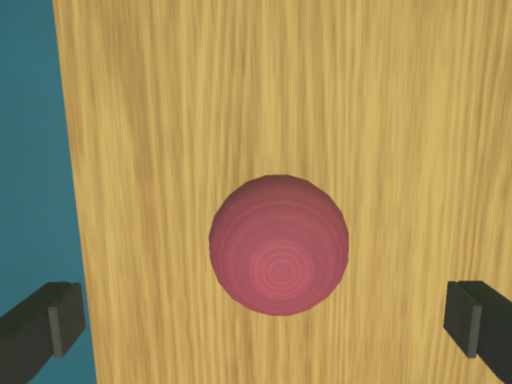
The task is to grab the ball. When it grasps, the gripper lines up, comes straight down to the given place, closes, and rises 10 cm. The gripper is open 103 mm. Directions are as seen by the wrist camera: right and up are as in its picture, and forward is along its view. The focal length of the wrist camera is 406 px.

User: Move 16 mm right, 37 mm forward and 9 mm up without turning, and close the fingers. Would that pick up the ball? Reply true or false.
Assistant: true

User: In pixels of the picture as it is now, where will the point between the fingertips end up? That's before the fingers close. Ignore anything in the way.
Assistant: (302, 253)

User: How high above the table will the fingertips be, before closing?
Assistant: 28 mm
